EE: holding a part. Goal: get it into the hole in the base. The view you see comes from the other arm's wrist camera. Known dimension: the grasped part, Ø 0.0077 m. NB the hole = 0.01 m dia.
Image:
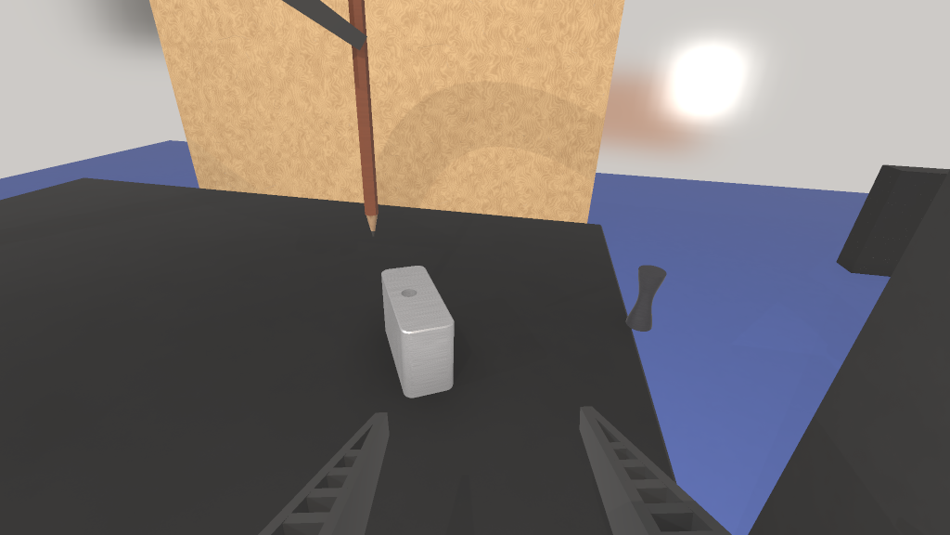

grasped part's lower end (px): (373, 236)
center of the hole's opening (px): (409, 292)
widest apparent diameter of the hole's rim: 16 px
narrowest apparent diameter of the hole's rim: 8 px
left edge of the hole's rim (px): (401, 293)
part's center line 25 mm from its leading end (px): (370, 194)
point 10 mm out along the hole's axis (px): (408, 279)
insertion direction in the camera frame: [-0.04, 0.89, 0.46]
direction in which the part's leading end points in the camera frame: [-0.02, 0.92, 0.38]
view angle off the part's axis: 72°
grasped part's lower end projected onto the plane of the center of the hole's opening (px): (378, 294)
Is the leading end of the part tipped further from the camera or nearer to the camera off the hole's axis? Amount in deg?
5° nearer
